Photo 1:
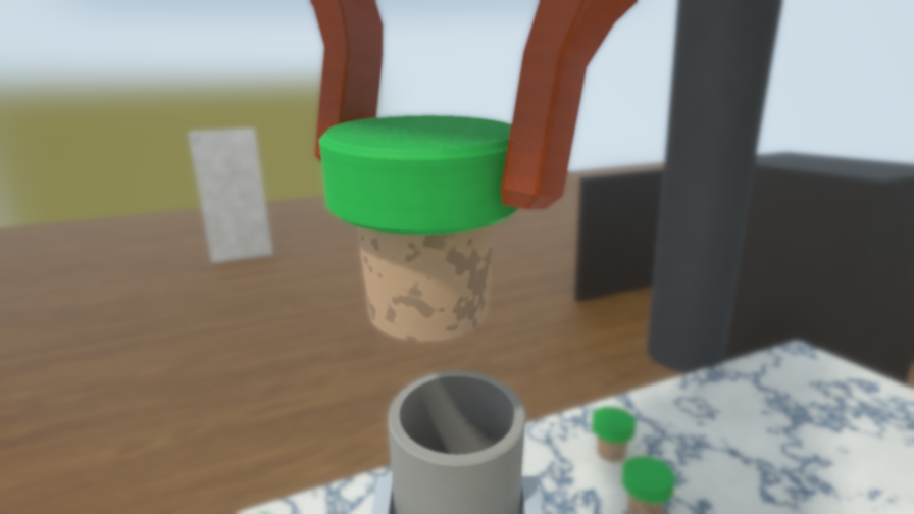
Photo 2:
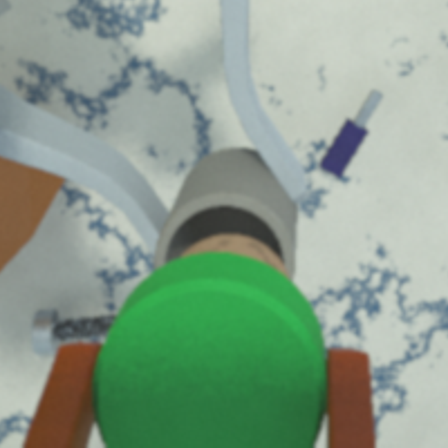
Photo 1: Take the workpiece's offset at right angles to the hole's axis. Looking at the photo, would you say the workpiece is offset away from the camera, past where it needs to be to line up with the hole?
No
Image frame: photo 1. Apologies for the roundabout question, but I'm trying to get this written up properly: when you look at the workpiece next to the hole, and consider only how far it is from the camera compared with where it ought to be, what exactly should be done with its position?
Move it farther from the camera
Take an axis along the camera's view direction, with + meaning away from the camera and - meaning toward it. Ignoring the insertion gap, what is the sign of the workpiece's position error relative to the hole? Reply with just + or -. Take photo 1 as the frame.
-
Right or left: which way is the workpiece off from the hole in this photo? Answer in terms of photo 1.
It's off to the left.
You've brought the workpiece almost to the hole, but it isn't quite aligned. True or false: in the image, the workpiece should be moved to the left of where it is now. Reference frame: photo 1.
False
